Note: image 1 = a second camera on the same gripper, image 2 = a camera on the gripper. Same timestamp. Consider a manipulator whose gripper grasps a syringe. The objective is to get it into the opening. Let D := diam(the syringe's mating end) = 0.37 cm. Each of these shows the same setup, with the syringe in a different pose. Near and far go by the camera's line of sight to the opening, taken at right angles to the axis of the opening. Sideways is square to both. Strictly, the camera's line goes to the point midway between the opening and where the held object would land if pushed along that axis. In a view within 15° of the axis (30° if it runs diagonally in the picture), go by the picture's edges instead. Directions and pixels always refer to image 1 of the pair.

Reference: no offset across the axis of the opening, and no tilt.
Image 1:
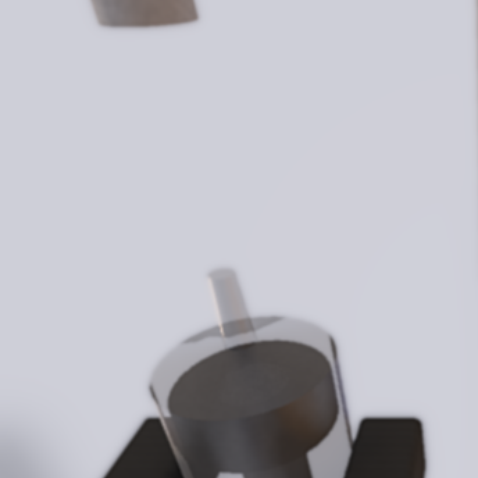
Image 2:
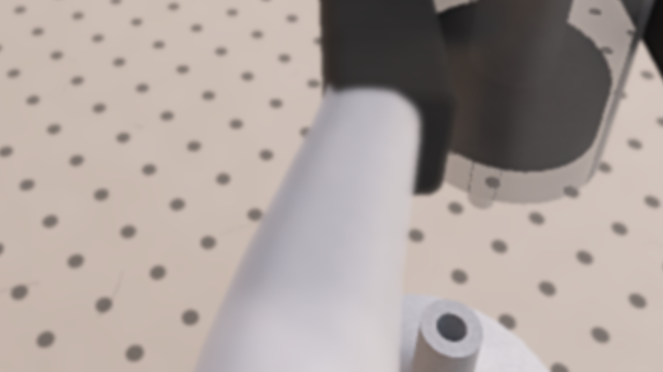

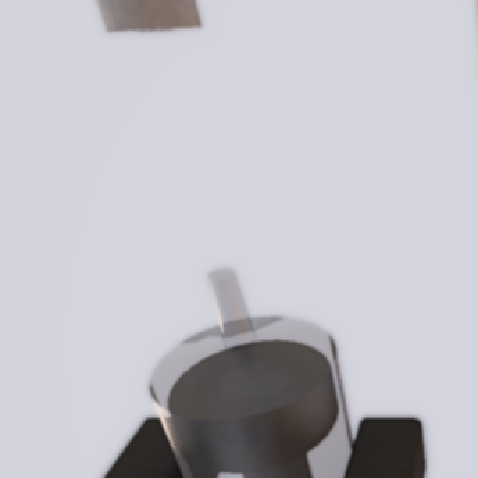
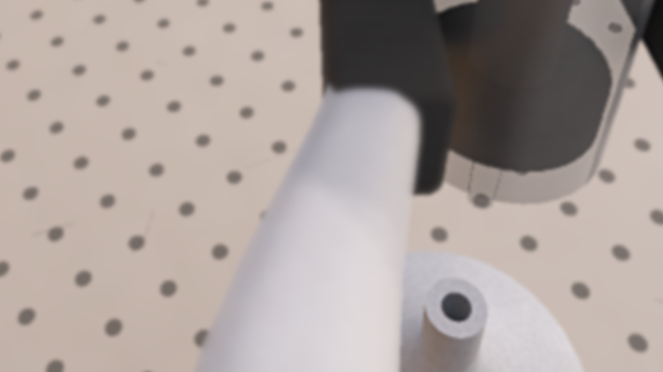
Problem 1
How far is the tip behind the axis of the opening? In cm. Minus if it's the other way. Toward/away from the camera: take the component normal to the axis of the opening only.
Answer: 0.1
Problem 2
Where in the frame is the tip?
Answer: (221, 273)
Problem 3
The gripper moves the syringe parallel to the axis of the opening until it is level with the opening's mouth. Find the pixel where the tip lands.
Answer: (153, 31)
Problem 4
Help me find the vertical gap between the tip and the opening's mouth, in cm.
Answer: 2.5

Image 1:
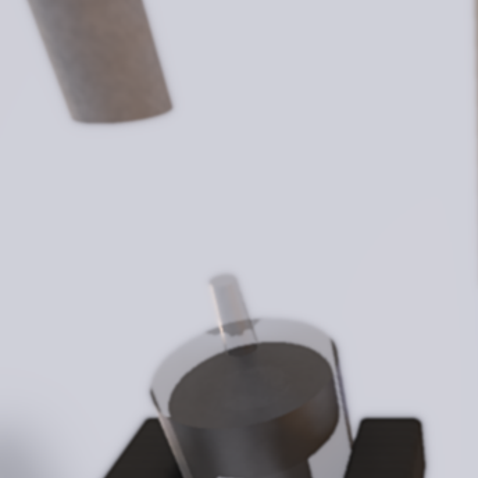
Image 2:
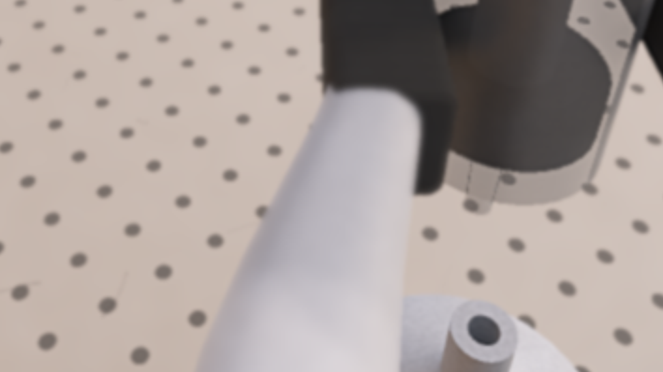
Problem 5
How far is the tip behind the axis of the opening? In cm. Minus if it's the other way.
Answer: 0.2
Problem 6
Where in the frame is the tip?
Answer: (222, 279)
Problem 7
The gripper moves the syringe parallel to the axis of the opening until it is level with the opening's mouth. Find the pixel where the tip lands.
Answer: (172, 102)
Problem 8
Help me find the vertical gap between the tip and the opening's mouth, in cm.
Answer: 1.9

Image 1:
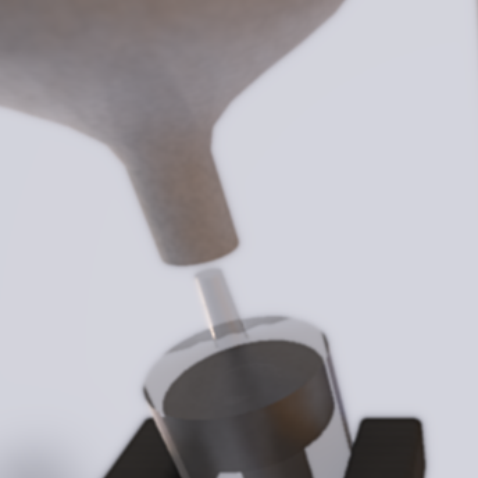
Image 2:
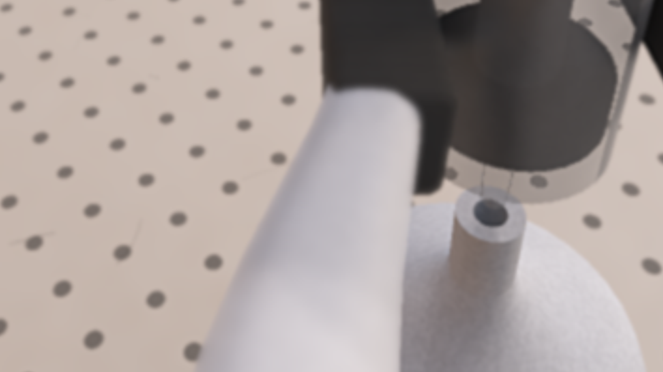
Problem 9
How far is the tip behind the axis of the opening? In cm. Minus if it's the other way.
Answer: 0.0
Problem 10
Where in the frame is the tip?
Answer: (207, 272)
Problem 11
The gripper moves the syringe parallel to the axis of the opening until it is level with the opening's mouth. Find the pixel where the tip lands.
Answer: (200, 250)
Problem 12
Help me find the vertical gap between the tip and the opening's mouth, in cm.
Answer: 0.3

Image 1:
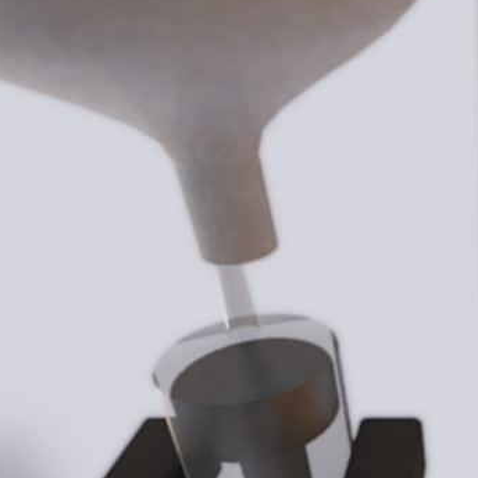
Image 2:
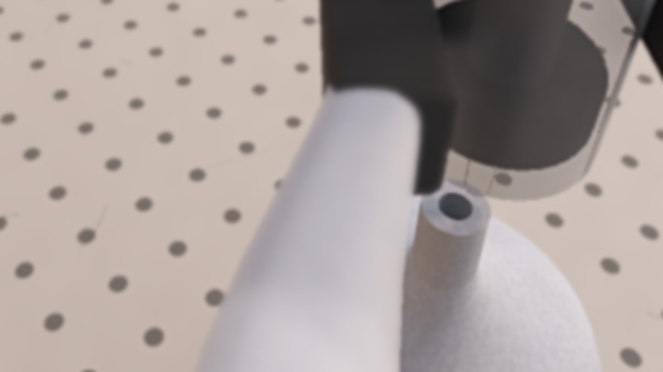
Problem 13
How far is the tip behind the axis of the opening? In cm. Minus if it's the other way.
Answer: 0.2
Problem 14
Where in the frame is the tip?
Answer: (227, 262)
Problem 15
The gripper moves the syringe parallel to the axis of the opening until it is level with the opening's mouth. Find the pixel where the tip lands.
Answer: (222, 244)
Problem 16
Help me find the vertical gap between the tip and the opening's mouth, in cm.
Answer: 0.2

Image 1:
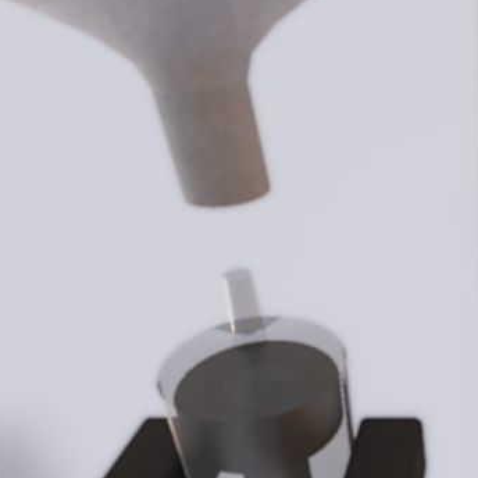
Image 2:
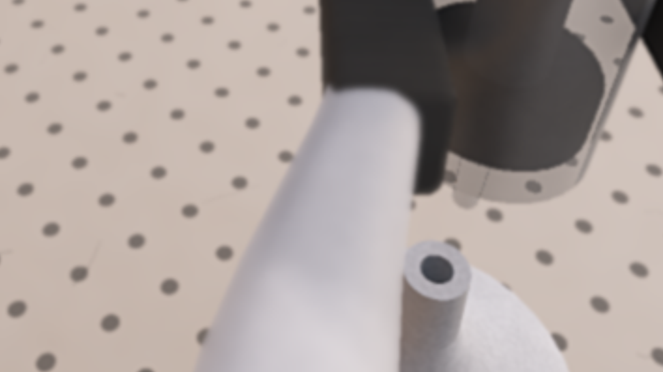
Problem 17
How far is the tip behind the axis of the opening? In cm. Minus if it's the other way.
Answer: 0.3
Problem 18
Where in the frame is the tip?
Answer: (237, 274)
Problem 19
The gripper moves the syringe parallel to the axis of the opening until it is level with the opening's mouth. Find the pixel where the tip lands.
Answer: (213, 185)
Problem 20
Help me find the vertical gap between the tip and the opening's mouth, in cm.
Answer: 1.0
